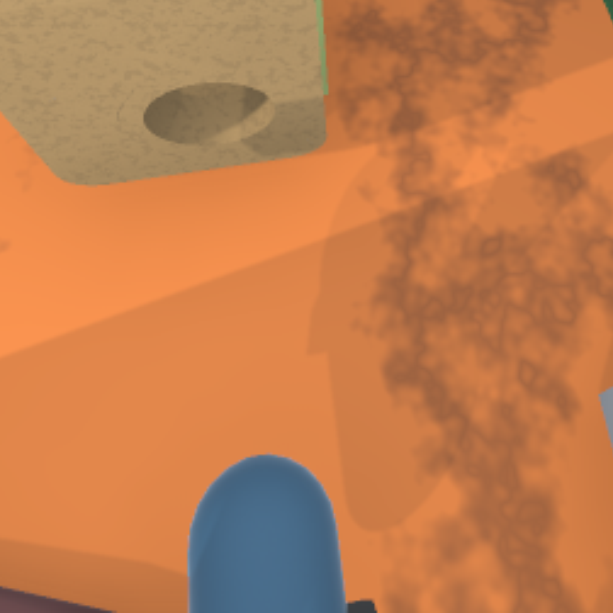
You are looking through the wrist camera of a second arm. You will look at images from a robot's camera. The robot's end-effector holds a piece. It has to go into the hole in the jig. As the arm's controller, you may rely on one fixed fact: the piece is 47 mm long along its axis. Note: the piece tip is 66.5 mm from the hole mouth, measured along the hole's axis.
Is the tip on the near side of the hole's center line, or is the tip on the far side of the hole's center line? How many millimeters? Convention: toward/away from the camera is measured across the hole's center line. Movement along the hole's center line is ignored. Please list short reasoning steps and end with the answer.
Tip at (257, 456), hole at (210, 116)
Gap along the axis ≈ 66.5 mm
Pushed straight in, it lands at (232, 109)
Its miss has a component of 4.7 px to the near side
Scale that way ≈ 2.2 px/mm
Offset = 4.7 / 2.2 = 2.1 mm
=> near side, 2.1 mm
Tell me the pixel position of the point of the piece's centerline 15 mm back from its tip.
(265, 566)
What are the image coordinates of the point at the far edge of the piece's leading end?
(257, 458)
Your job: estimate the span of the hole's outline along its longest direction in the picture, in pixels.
131 px
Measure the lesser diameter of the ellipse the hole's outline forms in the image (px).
62 px
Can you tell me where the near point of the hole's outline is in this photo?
(207, 82)
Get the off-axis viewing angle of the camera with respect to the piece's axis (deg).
85 degrees
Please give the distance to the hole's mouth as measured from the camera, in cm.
16.5 cm
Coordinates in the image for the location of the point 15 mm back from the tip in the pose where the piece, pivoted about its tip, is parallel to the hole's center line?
(265, 566)
